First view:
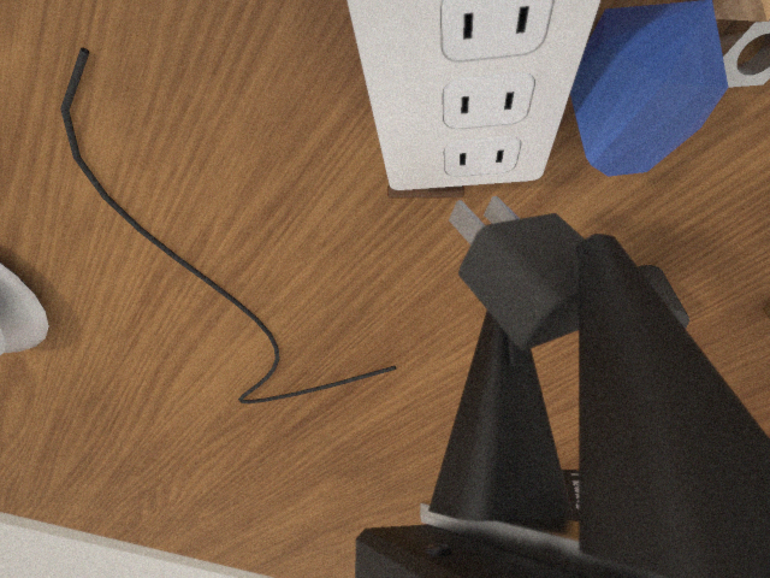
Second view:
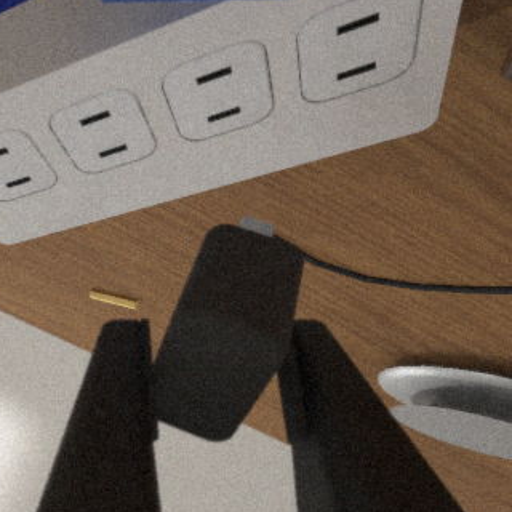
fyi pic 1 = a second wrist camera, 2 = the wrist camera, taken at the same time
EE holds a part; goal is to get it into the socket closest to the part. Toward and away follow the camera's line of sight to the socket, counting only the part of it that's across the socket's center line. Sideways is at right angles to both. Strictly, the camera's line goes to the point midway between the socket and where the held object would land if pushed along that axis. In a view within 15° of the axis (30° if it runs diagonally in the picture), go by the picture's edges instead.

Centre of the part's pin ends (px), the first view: [472, 207]
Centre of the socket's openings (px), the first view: [486, 103]
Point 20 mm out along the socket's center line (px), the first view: [491, 160]
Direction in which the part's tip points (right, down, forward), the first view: [-0.48, -0.71, 0.52]
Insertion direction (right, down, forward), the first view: [0.00, -0.95, 0.33]
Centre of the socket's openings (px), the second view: [219, 96]
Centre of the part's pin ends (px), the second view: [245, 247]
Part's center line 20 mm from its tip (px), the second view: [227, 307]
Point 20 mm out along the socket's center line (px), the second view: [230, 173]
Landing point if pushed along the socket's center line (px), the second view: [225, 114]
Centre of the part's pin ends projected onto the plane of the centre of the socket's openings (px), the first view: [465, 105]
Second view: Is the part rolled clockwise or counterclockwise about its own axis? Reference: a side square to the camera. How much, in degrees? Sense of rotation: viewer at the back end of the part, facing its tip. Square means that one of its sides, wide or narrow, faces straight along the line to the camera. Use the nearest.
8 degrees clockwise
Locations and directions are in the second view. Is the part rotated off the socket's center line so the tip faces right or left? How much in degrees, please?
13 degrees right
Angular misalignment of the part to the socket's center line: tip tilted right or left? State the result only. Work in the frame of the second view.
Right
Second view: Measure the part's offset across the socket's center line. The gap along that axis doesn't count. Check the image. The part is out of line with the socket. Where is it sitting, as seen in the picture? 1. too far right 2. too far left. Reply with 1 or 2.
1
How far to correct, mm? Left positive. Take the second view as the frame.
1 mm
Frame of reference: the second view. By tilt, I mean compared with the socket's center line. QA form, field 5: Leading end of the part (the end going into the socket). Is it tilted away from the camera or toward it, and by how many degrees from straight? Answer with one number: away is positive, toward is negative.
31°
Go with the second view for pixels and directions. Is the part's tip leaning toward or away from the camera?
It's leaning away from the camera.
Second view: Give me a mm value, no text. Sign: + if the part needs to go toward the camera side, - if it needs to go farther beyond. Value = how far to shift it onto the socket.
6
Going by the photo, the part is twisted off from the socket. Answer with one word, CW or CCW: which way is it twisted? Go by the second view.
CW
